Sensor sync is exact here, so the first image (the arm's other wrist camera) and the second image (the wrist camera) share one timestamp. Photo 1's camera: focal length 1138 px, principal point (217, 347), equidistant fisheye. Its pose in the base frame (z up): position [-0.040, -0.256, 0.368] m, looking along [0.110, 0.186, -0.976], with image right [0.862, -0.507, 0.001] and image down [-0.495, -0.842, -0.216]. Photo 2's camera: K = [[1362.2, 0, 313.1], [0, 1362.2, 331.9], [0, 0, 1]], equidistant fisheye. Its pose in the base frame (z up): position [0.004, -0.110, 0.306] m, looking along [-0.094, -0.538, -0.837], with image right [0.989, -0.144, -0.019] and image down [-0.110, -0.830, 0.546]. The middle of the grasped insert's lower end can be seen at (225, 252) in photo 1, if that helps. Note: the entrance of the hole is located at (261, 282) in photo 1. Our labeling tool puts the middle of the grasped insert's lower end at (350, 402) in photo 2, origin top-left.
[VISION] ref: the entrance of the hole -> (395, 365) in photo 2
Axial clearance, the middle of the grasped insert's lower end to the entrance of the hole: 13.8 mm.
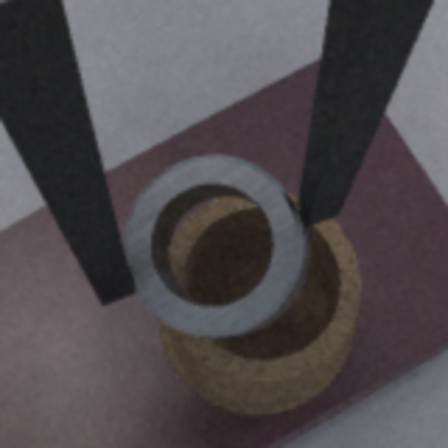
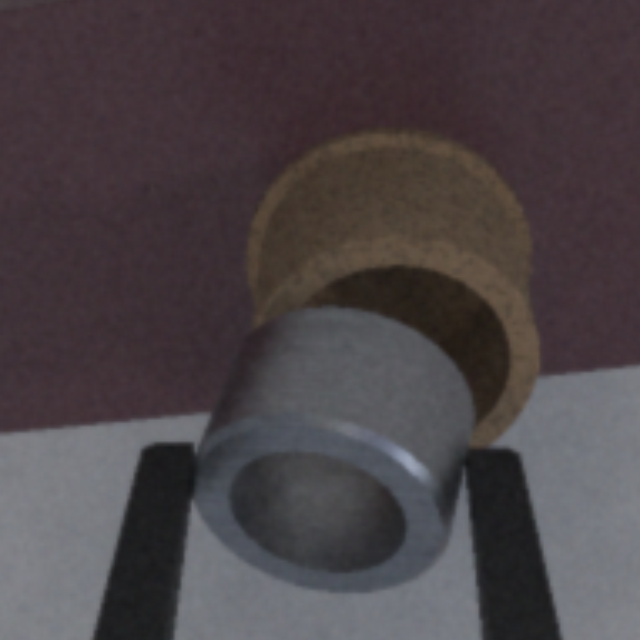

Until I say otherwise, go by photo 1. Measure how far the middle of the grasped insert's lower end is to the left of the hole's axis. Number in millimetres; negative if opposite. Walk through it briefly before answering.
Leading end at (225, 252), hole at (261, 282)
Gap along the axis ≈ 13.8 mm
Pushed straight in, it lands at (225, 274)
Its miss has a component of 37.5 px to the left
Scale that way ≈ 5.29 px/mm
Offset = 37.5 / 5.29 = 7.1 mm
So: 7.1

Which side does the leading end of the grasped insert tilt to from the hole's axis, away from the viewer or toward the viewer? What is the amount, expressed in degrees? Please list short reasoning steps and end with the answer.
Leading end at (225, 252)
10 mm back along its center line: (218, 248)
If it were straight, that would be at (226, 235)
The difference has a component of 13.2 px toward the viewer
At about 5.63 px/mm, that's 13.2 / 5.63 = 2.3 mm
Its back end leans asin(2.3 / 10) = 13° that way, so its leading end points away from the viewer
So: 13° away

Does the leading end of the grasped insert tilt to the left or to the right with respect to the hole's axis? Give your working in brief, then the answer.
Leading end at (225, 252)
10 mm back along its center line: (218, 248)
If it were straight, that would be at (226, 235)
The difference has a component of 6.8 px to the left
At about 5.91 px/mm, that's 6.8 / 5.91 = 1.2 mm
Its back end leans asin(1.2 / 10) = 7° that way, so its leading end points to the right
So: Right

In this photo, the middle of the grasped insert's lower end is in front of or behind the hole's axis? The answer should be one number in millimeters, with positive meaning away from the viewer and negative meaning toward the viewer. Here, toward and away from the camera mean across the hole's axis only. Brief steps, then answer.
Photo 1: leading end at (225, 252), hole at (261, 282)
Photo 2: leading end at (350, 402), hole at (395, 365)
Let g be the gap along the axis, d the offset away from photo 1's camera, and s the offset to the right in photo 1
s ≈ -7.1 mm
In photo 1 it looks 4.2 mm out along the axis: 0.27 g + 0.96 d + 0.06 s = 4.2
In photo 2 it looks 4.1 mm out along the axis: 0.57 g - 0.7 d + 0.43 s = 4.1
Solving: g = 13.7 mm, d = 1.0 mm
So: 1.0
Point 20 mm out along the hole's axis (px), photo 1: (266, 250)
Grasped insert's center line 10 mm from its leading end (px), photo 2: (332, 463)
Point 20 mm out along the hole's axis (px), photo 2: (400, 462)
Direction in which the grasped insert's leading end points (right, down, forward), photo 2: [0.23, -0.66, 0.72]
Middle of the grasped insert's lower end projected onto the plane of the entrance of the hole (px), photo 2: (350, 339)
